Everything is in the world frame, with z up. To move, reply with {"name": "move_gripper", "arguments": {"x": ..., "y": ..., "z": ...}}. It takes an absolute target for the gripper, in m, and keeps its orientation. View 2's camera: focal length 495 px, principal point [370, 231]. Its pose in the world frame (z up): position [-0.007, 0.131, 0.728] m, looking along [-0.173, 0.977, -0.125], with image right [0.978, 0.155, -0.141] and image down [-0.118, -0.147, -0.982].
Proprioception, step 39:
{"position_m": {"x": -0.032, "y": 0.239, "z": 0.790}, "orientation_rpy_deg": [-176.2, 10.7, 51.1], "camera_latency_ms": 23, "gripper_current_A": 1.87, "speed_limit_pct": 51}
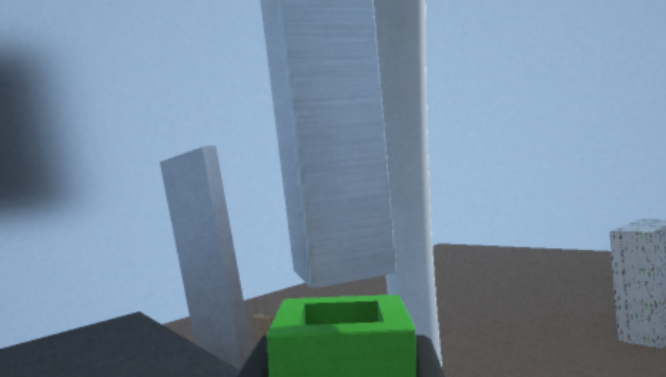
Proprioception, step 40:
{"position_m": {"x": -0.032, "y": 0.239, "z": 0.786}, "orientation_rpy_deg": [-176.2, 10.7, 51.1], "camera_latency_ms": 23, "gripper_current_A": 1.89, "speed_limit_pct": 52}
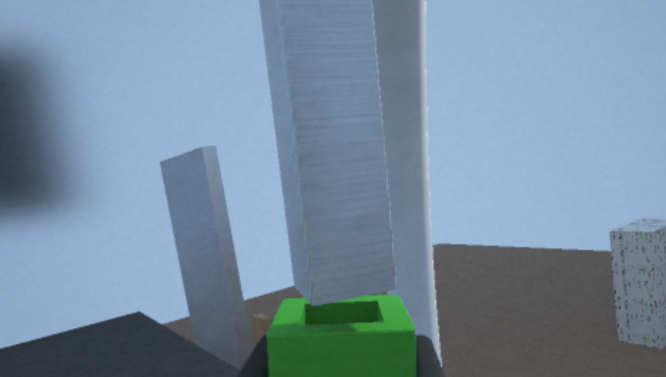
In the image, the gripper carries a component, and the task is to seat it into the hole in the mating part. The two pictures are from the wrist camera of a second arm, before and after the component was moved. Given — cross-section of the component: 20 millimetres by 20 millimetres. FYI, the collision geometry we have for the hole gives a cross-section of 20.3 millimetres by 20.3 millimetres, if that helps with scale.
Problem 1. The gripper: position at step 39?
{"x": -0.032, "y": 0.239, "z": 0.790}
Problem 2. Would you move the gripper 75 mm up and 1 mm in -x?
{"name": "move_gripper", "arguments": {"x": -0.033, "y": 0.239, "z": 0.861}}
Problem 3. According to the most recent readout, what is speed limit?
52%
